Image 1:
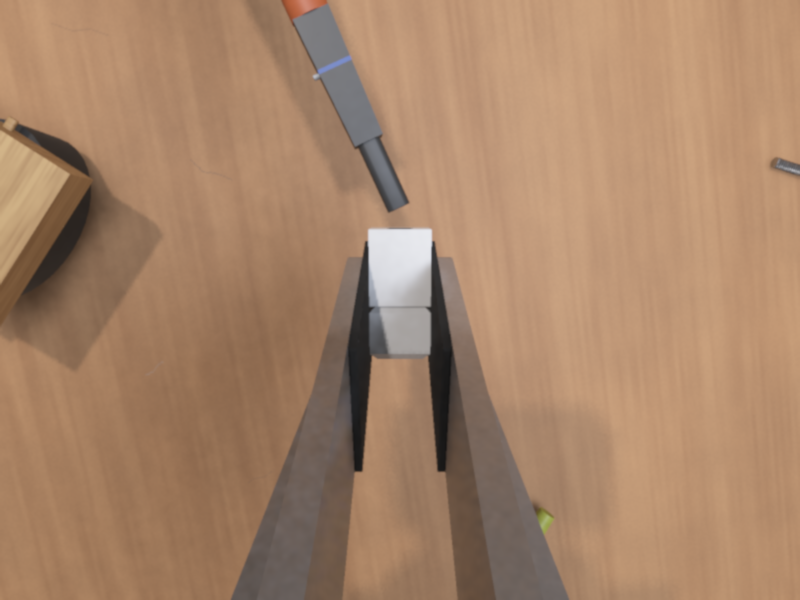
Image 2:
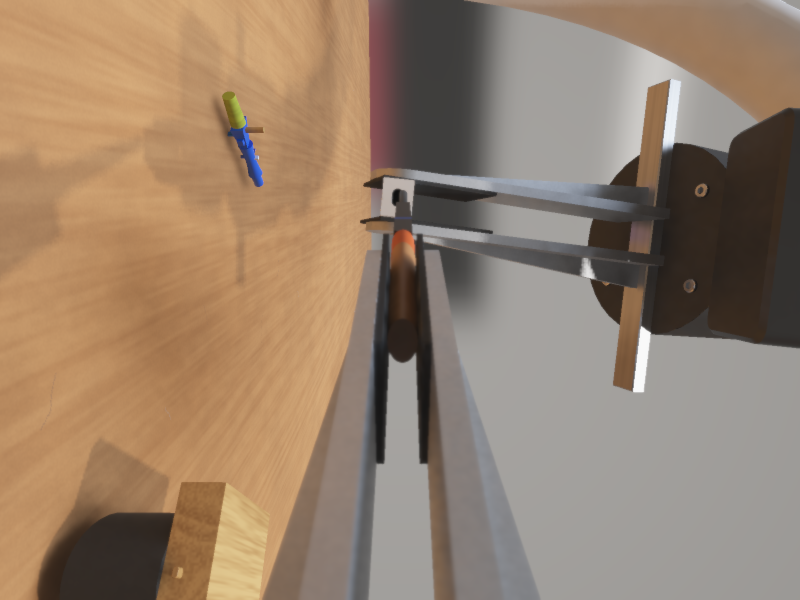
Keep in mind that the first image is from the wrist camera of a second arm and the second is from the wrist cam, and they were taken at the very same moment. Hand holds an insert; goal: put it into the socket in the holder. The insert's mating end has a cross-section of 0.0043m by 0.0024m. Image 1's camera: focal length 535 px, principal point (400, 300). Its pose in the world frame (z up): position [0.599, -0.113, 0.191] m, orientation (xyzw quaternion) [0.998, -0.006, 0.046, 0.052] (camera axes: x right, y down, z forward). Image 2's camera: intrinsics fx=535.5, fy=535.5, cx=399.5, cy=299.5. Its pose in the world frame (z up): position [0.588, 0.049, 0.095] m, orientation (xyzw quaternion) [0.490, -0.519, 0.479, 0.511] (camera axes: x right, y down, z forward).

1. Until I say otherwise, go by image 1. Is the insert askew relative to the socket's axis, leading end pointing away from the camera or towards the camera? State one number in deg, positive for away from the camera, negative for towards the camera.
-1
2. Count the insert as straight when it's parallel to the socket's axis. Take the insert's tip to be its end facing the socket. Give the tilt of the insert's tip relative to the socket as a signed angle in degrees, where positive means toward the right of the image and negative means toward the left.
+25°
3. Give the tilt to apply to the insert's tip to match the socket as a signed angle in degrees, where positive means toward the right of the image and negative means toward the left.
-25°
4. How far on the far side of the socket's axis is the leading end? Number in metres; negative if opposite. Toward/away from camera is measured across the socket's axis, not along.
-0.0015
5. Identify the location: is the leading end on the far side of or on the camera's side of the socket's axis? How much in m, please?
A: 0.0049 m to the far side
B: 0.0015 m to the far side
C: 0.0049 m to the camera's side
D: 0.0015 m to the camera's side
D
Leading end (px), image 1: (399, 208)
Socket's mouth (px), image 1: (400, 228)
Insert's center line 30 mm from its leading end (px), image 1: (325, 48)
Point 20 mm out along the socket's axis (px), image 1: (400, 115)
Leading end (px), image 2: (403, 197)
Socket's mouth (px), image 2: (397, 197)
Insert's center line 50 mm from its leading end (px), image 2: (402, 270)
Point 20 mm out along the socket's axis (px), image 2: (400, 187)
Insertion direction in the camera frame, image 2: [-0.05, -0.06, 1.00]
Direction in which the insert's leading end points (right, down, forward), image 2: [0.01, -0.47, 0.88]
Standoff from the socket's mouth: 0.0037 m
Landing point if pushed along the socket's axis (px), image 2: (402, 198)
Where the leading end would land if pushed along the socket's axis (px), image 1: (399, 228)
